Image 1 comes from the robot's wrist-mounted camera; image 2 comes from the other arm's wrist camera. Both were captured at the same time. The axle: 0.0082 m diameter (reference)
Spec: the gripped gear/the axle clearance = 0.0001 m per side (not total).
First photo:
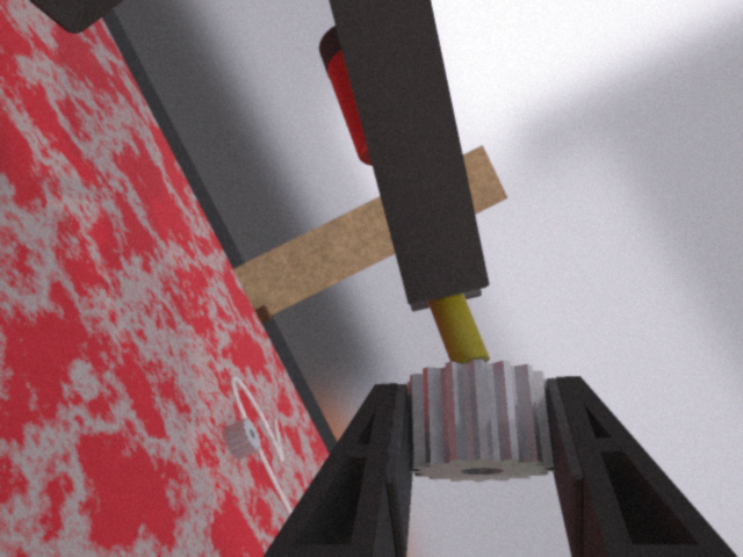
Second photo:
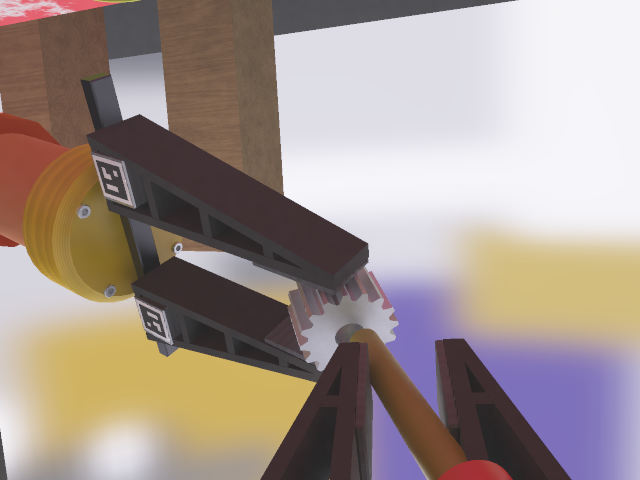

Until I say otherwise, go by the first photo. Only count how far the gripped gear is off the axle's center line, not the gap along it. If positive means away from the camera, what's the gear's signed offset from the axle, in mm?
-2.9 mm
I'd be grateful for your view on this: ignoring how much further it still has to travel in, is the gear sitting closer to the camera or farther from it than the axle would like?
closer
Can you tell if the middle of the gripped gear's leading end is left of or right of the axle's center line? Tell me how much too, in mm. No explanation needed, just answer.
Left, 0.6 mm
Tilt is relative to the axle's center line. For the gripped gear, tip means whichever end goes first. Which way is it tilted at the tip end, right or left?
right
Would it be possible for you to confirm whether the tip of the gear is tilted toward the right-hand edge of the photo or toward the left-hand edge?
It is tilted toward the right-hand edge.
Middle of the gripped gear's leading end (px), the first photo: [475, 380]
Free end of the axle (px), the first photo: [471, 364]
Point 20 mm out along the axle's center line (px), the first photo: [508, 456]
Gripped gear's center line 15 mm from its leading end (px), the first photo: [480, 455]
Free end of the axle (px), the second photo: [364, 342]
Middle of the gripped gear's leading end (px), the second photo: [349, 335]
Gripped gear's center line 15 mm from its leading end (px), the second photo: [335, 302]
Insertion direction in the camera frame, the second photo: [0.19, 0.21, -0.96]
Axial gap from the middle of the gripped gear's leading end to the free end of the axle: 4.3 mm
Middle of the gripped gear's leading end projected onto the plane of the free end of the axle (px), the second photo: [353, 342]
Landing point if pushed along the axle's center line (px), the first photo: [467, 361]
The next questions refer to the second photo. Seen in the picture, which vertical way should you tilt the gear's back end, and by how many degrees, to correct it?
Down, 16.9°
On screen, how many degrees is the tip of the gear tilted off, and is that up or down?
16.9°, down
